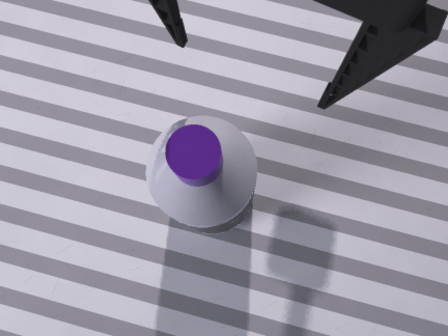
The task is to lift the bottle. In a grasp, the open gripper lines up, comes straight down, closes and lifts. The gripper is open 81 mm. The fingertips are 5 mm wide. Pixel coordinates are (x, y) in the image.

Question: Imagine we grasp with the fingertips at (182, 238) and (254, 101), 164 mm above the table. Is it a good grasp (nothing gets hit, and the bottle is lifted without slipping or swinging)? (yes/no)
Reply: no
